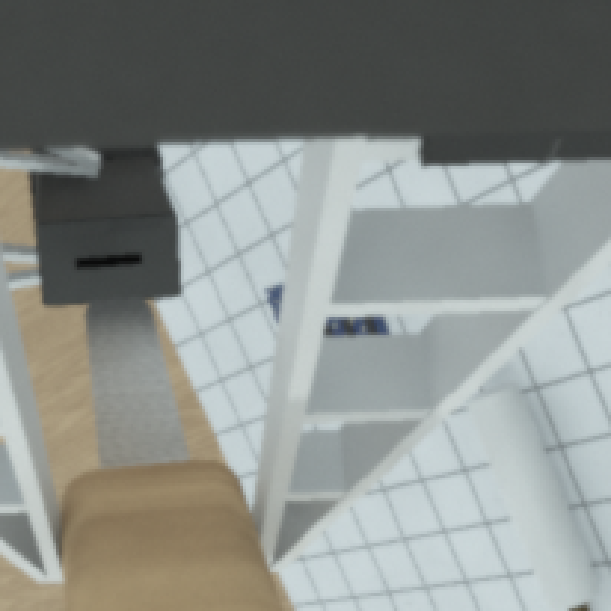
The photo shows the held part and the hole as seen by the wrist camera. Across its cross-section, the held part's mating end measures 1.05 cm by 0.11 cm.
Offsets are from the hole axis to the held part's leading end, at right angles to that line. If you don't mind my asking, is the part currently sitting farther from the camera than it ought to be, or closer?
farther
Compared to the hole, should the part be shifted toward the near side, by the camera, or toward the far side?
Toward the near side, 3.0 mm.
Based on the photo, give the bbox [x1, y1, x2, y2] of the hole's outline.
[75, 252, 143, 269]
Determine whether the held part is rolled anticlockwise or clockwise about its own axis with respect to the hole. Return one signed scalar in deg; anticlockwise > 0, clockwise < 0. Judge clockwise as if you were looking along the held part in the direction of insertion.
0
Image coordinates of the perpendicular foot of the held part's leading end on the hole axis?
x=113, y=282
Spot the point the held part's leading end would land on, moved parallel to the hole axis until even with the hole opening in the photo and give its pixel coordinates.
x=112, y=278
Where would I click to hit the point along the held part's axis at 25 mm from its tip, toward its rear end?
x=125, y=354
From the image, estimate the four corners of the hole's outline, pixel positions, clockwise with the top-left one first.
x=75, y=258, x=142, y=252, x=143, y=264, x=76, y=269
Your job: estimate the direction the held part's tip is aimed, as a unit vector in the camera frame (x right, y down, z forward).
[-0.09, -0.48, 0.87]
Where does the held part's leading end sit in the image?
x=116, y=300
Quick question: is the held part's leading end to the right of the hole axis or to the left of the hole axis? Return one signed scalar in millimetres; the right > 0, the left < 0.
0.0
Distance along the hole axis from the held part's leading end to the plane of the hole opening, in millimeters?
11.9 mm
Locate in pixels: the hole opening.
x=109, y=261
